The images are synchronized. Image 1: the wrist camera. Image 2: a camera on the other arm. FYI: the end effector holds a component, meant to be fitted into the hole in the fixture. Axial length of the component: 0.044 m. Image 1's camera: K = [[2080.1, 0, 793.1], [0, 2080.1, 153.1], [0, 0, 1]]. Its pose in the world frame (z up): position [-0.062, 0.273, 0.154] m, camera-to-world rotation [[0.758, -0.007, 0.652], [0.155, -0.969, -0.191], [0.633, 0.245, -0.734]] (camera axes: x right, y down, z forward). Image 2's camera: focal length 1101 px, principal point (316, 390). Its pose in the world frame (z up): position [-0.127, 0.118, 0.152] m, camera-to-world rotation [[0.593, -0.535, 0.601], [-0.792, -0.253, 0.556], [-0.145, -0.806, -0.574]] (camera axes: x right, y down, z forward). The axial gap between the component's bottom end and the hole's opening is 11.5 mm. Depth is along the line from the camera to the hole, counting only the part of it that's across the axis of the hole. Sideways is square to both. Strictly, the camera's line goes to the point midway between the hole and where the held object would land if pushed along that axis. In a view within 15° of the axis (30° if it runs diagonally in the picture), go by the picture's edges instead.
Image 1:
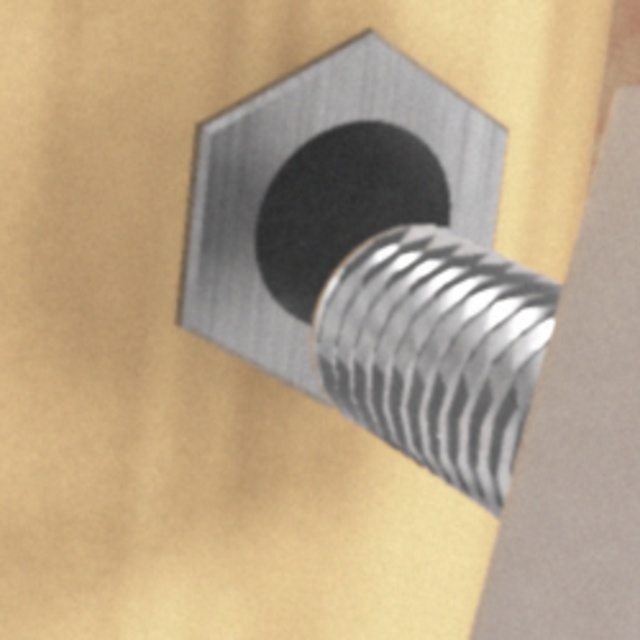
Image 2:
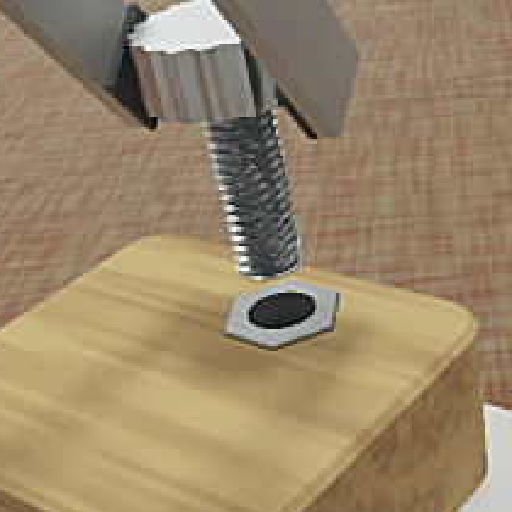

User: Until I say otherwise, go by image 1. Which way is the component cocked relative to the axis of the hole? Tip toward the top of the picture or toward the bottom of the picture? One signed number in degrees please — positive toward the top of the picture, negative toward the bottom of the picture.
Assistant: -1

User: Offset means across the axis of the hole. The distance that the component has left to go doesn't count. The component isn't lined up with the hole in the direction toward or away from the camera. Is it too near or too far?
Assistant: Too near

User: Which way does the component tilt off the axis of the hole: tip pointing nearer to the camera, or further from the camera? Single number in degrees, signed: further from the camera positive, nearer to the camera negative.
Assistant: +1
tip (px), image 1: (402, 324)
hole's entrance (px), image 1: (356, 225)
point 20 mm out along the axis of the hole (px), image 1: (537, 328)
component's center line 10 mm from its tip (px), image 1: (499, 380)
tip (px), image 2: (270, 265)
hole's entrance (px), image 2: (281, 310)
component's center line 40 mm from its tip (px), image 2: (223, 42)
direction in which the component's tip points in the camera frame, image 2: [0.16, 0.81, 0.56]
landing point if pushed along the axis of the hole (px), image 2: (281, 320)
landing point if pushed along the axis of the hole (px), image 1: (306, 265)

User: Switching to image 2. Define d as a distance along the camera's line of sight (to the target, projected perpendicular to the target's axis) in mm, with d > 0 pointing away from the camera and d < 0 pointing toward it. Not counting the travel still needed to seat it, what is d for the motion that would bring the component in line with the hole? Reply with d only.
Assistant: 3.8

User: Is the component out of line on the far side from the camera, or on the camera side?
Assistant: On the camera side, 3.8 mm.
